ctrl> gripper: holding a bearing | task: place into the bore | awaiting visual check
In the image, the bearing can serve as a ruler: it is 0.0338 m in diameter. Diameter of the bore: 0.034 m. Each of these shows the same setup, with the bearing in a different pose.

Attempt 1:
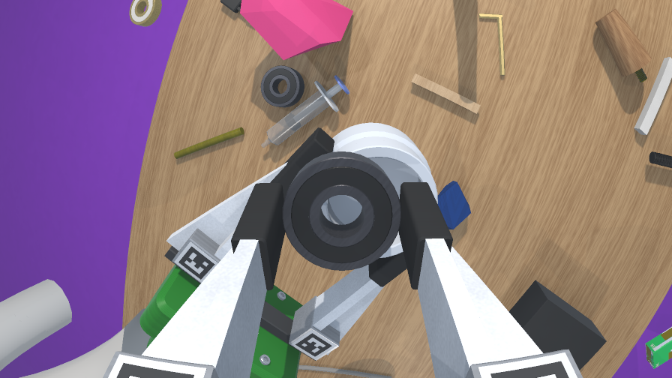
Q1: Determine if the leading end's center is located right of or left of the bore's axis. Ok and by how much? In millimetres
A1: 11 mm left
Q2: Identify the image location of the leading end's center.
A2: [341, 205]
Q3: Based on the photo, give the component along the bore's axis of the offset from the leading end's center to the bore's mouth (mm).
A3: 9

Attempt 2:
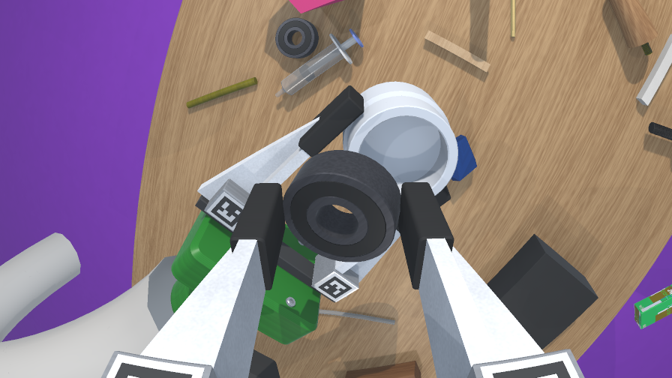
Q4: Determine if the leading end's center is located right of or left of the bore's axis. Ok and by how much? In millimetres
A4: 21 mm left
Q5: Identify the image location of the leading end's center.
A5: [347, 197]
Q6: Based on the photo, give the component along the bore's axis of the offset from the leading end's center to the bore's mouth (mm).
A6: 25

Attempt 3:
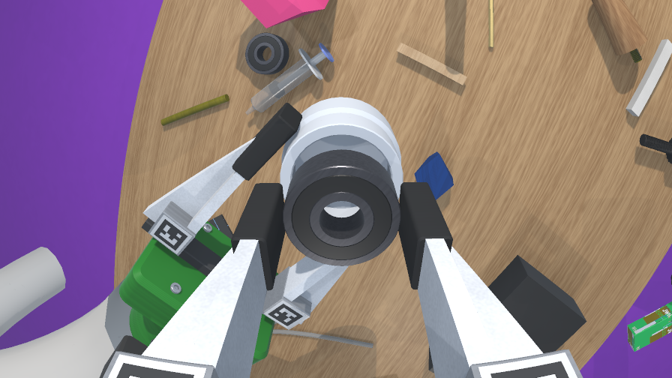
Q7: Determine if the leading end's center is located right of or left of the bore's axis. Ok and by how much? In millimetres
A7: 0 mm
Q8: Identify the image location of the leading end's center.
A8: [341, 200]
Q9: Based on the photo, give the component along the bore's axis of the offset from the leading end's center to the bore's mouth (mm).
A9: 12

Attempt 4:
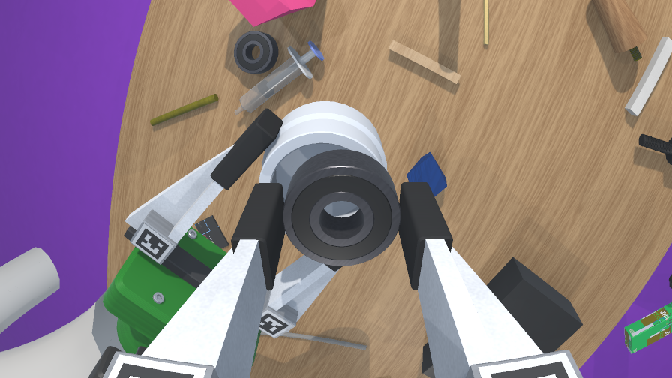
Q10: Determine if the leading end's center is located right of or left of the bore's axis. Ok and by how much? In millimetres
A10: 6 mm right
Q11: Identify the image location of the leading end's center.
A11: [341, 200]
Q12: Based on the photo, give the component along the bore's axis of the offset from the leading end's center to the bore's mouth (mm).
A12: 5

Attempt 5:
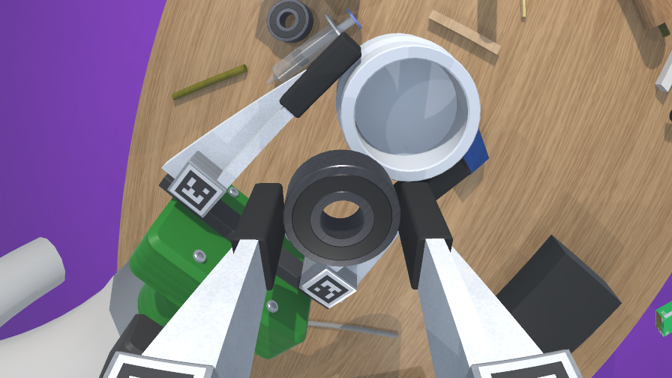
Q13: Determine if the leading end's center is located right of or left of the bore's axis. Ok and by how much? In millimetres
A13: 27 mm left
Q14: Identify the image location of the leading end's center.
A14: [340, 200]
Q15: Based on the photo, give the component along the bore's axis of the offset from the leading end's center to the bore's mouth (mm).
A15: 2

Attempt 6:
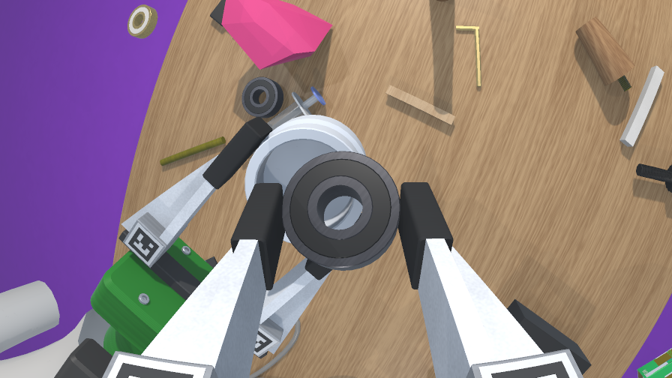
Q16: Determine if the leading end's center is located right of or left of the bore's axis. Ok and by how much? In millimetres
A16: 15 mm right
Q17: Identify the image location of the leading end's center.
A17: [344, 216]
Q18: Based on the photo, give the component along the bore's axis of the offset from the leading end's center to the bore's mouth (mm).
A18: 12

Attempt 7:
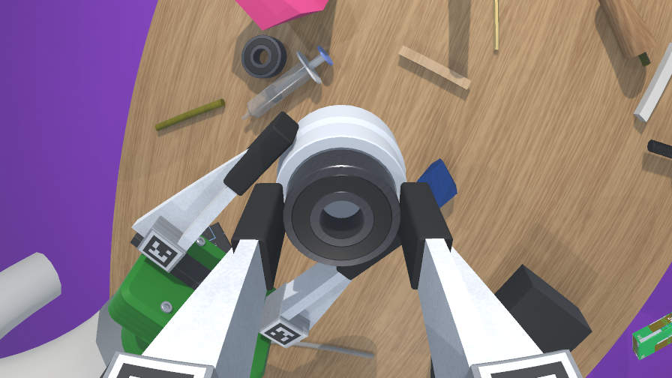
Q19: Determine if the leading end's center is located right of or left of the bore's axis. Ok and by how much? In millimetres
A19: 0 mm
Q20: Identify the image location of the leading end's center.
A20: [341, 200]
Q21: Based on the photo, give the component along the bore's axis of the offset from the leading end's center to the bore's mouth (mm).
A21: 0

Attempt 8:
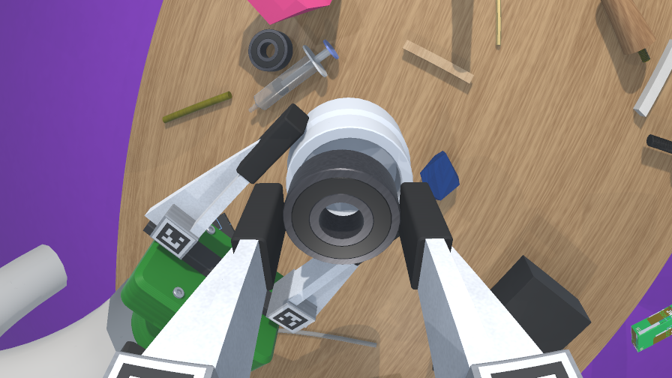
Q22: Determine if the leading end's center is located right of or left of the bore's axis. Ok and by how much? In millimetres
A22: 2 mm left
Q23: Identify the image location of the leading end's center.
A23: [342, 199]
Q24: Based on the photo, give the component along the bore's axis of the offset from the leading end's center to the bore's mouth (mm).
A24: 7
